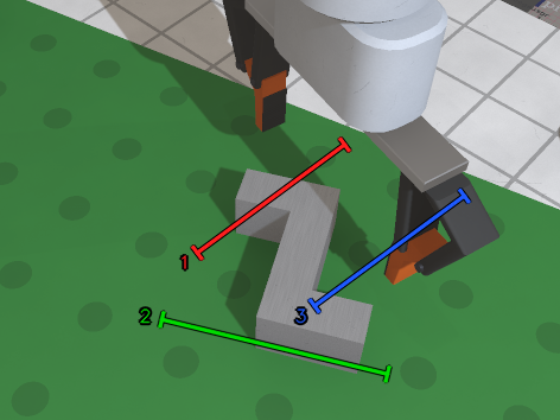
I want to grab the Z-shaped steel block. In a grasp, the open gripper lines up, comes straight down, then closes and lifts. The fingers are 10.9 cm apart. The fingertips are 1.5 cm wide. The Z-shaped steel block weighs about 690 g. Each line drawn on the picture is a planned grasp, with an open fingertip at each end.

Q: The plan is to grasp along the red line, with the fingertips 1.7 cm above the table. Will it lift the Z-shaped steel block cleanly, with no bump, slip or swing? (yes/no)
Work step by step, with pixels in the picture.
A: Open fingertips: (197, 252) and (344, 144)
Way in: clear.
The fingers overlap it by 1.2 cm from their tips.
Width at the pads: 2.8 cm
Once gripped, the pads press on it about 10° from head-on.
Weight: about 690 g
Center of mass: (299, 266), 4.2 cm horizontally from the middle of where it's gripped
That's more twist than the pads can resist.
Answer: no
